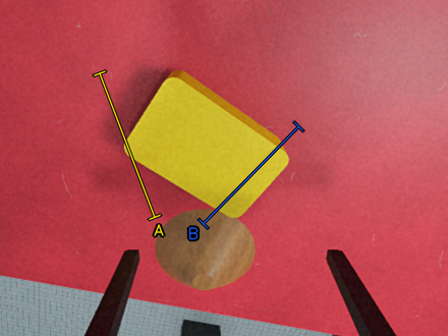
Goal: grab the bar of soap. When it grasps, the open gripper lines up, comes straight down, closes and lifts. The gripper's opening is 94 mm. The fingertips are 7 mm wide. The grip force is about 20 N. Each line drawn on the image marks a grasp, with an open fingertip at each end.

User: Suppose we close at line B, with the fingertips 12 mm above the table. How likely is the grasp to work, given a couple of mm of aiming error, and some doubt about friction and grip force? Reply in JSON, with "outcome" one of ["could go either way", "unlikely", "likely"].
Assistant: {"outcome": "likely"}
